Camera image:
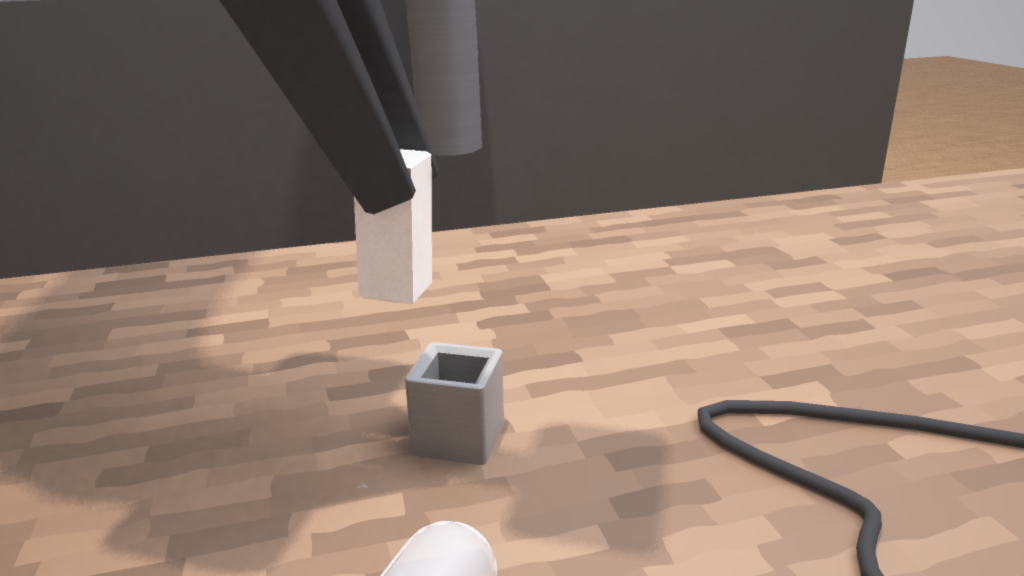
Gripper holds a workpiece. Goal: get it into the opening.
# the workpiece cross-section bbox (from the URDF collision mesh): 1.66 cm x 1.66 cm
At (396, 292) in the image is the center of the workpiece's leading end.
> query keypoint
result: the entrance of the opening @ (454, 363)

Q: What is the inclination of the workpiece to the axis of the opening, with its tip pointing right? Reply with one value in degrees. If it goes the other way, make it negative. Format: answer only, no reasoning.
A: -3
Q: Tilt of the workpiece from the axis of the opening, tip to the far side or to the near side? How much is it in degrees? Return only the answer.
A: Near side, 1°
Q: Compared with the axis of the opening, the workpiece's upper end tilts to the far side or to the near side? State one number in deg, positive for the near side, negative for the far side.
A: -1
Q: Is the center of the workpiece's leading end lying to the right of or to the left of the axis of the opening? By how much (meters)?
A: Left, 0.0165 m
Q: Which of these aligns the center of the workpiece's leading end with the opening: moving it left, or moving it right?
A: Right
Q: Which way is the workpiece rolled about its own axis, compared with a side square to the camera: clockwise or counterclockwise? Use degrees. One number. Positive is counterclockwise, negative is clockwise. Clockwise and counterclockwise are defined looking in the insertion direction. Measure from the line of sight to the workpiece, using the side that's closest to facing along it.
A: -22
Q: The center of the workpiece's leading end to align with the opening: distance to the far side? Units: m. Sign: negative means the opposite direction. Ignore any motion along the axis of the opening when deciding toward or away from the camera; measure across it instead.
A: +0.0079
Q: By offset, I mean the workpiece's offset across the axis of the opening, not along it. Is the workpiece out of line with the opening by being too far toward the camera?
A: Yes
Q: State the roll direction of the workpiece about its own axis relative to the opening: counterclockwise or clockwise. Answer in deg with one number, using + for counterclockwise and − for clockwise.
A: +1
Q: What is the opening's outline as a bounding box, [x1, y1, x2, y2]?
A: [419, 347, 489, 380]
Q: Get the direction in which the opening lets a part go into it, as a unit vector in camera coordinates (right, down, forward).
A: [0.02, 0.92, 0.40]
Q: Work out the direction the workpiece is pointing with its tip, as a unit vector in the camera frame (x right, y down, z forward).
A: [-0.03, 0.92, 0.38]
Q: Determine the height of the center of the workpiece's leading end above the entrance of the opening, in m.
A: 0.0302 m
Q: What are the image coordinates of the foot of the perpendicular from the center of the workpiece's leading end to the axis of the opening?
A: (450, 277)
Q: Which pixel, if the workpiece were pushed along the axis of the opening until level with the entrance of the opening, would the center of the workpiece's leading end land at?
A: (403, 380)
